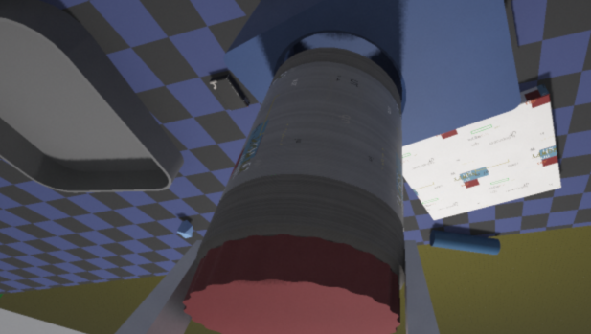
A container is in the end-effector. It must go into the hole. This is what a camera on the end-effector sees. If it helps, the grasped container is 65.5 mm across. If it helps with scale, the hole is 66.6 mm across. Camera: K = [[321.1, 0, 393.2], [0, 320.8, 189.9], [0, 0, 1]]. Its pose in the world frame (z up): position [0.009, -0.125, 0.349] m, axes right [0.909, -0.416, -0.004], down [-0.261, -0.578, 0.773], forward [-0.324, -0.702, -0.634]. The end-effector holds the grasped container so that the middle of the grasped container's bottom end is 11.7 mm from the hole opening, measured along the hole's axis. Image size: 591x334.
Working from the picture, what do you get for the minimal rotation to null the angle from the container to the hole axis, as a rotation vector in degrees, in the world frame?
[0, 0, 0]

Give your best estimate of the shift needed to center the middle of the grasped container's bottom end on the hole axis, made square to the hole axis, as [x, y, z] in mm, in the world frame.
[-0.3, -1.3, 0.0]

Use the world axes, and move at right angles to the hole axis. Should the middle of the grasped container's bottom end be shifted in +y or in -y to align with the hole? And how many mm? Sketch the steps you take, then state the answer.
Move right ≈ 0.6 mm, along [0.76, -0.65, 0.00]
Move away from the camera ≈ 1.2 mm, along [-0.65, -0.76, 0.00]
y: 0.6 × -0.65 + 1.2 × -0.76 = -1.3 mm
Answer: -y, 1.3 mm

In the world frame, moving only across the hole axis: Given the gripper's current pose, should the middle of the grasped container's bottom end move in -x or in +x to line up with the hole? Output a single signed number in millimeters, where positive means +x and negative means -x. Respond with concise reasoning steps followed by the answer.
Move right ≈ 0.6 mm, along [0.76, -0.65, 0.00]
Move away from the camera ≈ 1.2 mm, along [-0.65, -0.76, 0.00]
x: 0.6 × 0.76 + 1.2 × -0.65 = -0.3 mm
Answer: -0.3

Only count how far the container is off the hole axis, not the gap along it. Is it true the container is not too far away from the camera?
Yes

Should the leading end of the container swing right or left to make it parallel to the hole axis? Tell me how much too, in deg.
0°

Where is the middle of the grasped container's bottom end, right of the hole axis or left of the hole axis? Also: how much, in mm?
left, 0.6 mm

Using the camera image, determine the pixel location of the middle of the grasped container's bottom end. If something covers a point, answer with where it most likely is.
[337, 107]

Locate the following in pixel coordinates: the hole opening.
[341, 96]

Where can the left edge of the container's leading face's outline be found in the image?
[275, 93]

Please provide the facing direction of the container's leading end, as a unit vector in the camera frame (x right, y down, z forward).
[0.00, -0.77, 0.63]

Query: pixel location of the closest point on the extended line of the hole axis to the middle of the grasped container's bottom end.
[338, 109]

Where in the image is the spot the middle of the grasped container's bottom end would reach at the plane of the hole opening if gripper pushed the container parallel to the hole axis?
[340, 94]

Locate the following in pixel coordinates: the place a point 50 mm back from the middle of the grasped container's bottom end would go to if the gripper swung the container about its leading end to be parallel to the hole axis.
[324, 180]
